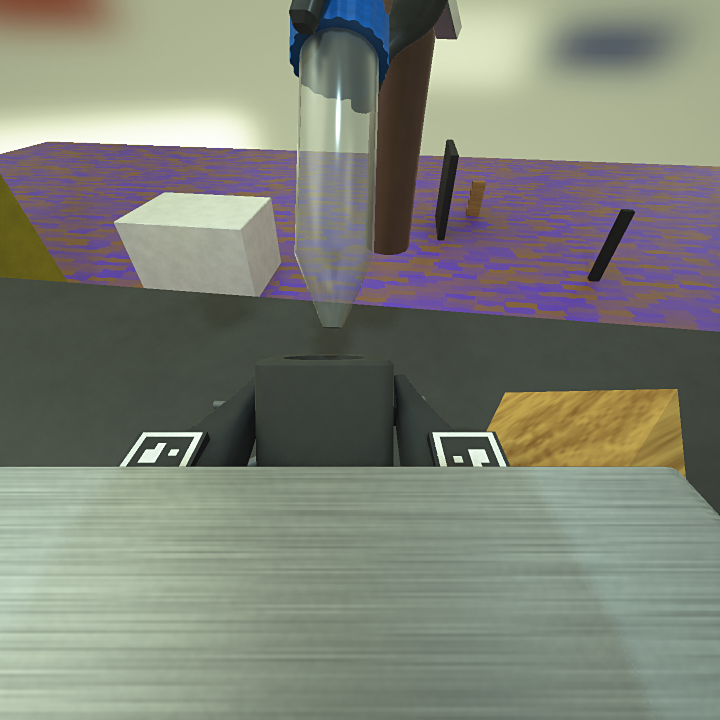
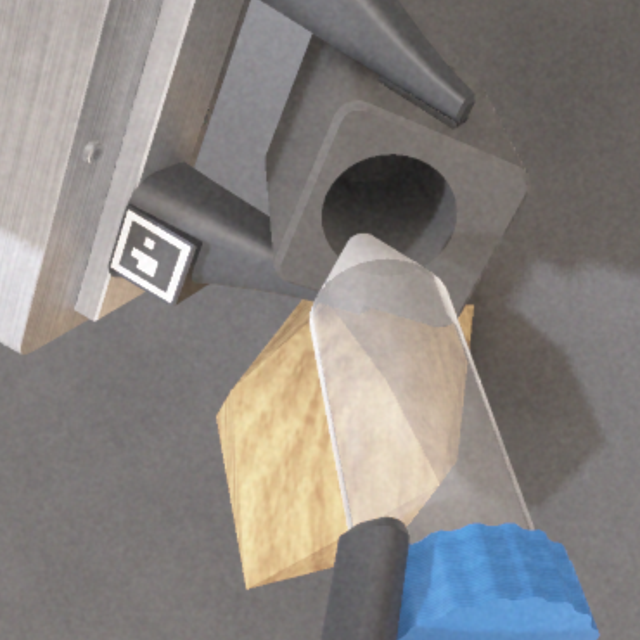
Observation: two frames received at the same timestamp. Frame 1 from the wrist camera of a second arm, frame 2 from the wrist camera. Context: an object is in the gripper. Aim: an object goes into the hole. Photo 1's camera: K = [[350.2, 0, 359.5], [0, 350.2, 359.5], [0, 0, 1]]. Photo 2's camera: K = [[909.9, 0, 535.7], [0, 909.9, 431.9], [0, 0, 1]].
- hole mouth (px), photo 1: (324, 357)
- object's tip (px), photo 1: (332, 327)
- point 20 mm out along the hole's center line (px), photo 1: (324, 297)
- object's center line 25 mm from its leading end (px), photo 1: (334, 249)
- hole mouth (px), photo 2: (390, 217)
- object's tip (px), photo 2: (362, 247)
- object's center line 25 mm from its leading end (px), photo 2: (384, 327)
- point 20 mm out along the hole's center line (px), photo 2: (405, 271)
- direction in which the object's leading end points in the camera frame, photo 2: [-0.28, -0.69, 0.66]
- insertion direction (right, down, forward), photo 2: [-0.25, -0.67, 0.70]
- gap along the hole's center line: 10 mm
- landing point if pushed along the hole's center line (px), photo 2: (357, 221)
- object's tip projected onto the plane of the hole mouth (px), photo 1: (332, 358)

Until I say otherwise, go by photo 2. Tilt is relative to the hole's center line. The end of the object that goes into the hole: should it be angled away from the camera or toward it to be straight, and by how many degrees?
Away from the camera, 3.0°

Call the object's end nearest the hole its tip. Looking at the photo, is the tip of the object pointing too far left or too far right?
It's pointing too far left.

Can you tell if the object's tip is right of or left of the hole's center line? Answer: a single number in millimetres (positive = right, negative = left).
-7

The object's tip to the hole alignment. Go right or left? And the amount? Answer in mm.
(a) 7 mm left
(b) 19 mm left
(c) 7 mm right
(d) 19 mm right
c

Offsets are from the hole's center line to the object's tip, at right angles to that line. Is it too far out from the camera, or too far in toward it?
Too far in toward the camera, 1 mm.

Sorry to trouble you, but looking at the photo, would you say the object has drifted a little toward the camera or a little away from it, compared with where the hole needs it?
toward

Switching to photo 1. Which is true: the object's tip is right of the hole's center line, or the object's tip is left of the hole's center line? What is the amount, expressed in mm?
right, 3 mm

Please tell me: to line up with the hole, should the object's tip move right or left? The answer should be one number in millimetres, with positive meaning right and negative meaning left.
-3

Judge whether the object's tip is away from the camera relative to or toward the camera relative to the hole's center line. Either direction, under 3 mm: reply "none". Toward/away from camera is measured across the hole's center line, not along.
toward

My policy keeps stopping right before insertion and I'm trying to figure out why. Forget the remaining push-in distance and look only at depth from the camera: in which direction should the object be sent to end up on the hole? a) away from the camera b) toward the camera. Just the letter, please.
a
